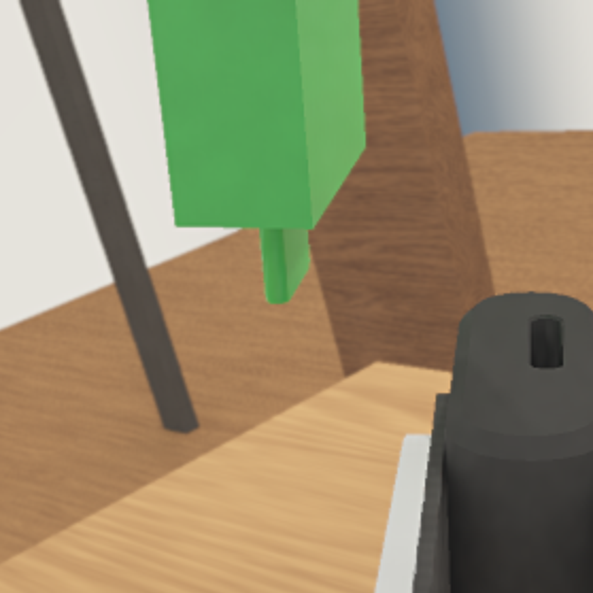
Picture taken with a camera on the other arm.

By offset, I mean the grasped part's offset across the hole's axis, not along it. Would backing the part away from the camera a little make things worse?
Yes
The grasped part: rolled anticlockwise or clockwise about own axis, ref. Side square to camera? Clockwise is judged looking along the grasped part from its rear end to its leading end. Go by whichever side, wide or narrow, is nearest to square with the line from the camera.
clockwise
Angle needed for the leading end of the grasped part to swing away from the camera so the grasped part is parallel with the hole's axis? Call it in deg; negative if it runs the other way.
0
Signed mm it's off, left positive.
25.8 mm
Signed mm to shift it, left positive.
-25.8 mm
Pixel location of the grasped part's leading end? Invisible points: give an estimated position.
(289, 283)
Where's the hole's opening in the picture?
(546, 340)
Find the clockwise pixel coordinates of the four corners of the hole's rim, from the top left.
(530, 316), (561, 316), (564, 367), (529, 367)
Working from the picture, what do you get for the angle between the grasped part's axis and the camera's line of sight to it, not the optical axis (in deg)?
72°
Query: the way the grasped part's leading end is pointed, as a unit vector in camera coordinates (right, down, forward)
[0.00, 0.88, 0.48]
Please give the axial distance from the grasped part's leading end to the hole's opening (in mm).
2.2 mm
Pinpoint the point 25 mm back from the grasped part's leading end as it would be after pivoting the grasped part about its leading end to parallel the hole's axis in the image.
(267, 31)
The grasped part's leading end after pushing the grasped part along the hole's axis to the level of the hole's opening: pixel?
(290, 304)
